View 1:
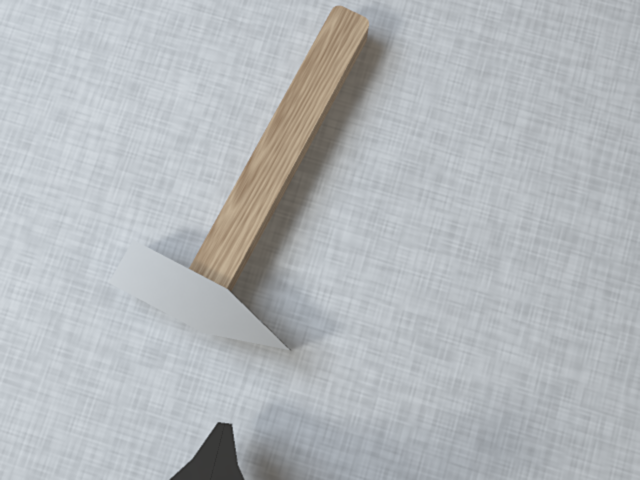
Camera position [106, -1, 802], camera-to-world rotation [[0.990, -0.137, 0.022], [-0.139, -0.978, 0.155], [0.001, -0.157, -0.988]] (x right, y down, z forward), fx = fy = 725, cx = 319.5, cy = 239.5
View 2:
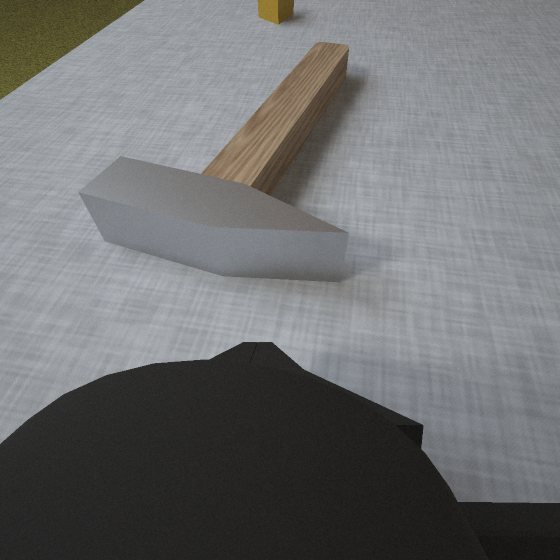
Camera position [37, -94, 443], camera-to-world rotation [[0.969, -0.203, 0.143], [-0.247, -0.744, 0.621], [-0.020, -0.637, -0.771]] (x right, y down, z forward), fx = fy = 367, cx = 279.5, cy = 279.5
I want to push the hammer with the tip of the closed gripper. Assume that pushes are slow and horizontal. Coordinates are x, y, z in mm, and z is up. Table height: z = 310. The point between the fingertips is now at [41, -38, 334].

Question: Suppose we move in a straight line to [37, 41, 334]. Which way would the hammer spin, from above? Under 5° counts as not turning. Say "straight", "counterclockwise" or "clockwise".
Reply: straight

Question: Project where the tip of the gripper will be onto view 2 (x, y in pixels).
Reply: [212, 212]

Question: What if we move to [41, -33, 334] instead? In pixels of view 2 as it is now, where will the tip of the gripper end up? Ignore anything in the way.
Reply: [254, 349]

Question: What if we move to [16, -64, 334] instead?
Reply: [186, 469]

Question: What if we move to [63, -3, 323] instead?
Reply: [292, 287]
